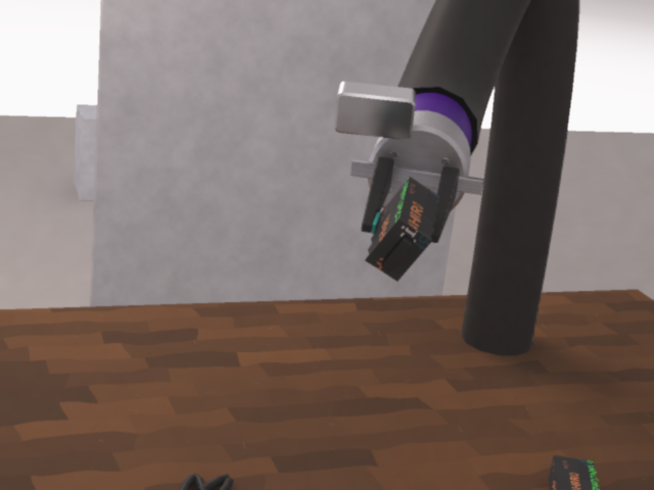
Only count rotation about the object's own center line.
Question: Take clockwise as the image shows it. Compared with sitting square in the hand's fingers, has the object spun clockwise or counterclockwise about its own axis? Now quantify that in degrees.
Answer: clockwise, 28 degrees
